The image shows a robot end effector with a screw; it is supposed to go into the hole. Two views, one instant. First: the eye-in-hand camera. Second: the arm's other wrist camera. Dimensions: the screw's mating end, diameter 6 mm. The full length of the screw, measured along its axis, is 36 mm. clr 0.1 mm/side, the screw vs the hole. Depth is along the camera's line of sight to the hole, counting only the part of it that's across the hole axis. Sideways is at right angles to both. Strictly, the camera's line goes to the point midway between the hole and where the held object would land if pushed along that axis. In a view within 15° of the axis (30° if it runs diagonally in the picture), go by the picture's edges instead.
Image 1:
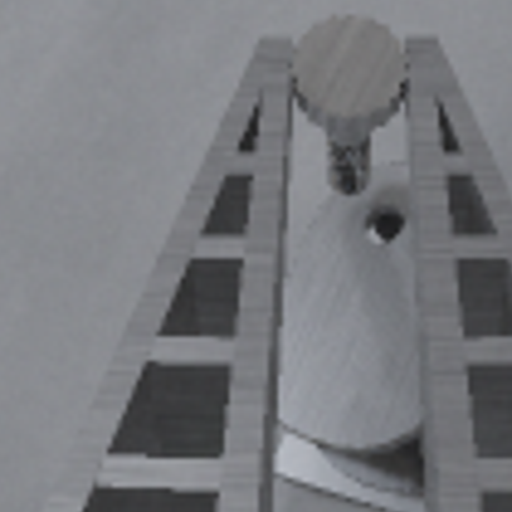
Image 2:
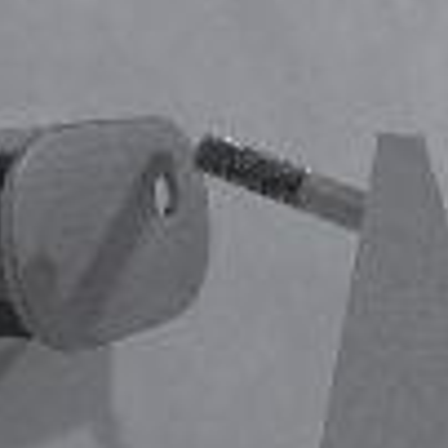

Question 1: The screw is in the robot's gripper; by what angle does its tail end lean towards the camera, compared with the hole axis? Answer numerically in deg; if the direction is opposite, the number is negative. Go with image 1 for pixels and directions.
17.3

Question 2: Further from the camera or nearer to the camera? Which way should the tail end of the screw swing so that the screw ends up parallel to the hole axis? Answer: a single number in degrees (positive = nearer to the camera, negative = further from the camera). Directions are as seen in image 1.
-17.3

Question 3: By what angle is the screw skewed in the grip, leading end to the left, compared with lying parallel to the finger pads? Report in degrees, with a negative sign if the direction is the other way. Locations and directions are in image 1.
0.0

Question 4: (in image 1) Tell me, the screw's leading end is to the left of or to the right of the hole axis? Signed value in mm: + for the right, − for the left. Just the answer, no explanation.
-0.2

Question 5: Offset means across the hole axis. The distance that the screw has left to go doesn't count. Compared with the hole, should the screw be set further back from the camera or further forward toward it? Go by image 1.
Further forward

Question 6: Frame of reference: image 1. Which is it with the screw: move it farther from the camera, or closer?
Move it closer to the camera, 7.0 mm.

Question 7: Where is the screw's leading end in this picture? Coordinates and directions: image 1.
[349, 178]

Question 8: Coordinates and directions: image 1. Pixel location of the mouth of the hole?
[383, 224]

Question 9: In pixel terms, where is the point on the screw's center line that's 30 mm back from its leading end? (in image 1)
[349, 87]

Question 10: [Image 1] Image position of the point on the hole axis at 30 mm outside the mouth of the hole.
[308, 119]

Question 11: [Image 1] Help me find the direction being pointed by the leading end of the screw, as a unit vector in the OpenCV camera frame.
[0.00, 0.50, 0.87]

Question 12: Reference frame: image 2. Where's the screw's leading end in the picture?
[204, 151]

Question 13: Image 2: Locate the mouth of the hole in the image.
[167, 194]

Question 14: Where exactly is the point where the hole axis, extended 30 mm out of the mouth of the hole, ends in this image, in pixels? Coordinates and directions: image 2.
[348, 186]

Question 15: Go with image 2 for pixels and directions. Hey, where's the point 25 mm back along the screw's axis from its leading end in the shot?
[350, 208]

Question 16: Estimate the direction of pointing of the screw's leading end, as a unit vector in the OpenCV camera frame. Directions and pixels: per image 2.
[-0.88, -0.32, 0.36]

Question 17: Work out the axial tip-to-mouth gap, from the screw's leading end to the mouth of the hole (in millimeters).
4.6 mm

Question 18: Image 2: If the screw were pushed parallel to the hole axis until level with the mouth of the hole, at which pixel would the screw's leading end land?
[179, 153]

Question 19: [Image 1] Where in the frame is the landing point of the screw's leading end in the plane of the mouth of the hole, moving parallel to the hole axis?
[359, 193]

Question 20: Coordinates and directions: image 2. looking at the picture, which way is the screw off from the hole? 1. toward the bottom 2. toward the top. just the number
2

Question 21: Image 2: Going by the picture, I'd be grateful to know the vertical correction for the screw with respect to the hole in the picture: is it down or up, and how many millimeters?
Down, 6.0 mm
